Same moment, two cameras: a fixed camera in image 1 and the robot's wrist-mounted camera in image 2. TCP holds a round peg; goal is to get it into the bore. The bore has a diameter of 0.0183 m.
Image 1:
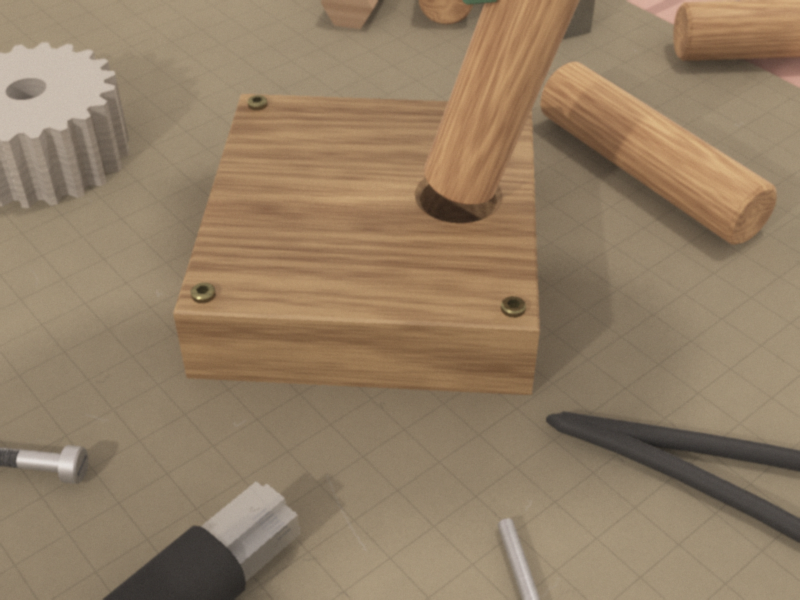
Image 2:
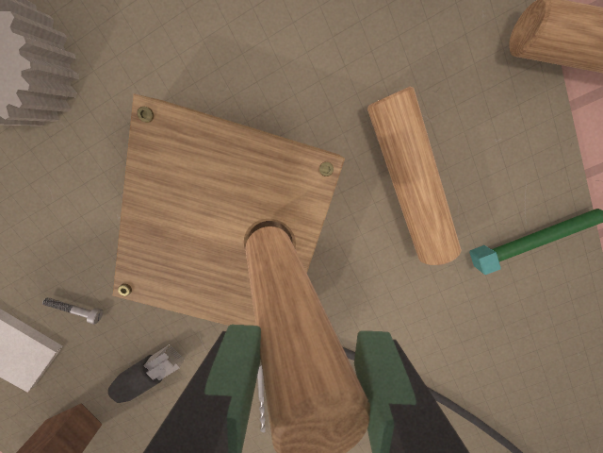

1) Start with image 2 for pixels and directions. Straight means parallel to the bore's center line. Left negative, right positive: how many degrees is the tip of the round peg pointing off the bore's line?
-15.5°
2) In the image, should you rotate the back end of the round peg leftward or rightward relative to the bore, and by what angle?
Leftward, 15.5°
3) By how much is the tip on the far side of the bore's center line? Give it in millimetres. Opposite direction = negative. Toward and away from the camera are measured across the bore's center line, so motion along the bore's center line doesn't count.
-0.2
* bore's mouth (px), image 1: (458, 195)
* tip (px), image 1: (459, 181)
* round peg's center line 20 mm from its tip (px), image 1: (486, 114)
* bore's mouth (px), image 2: (269, 243)
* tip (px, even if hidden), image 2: (268, 246)
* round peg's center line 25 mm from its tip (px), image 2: (279, 282)
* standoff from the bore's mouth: 3.9 mm
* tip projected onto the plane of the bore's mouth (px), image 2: (269, 243)
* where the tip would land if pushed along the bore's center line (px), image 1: (458, 194)
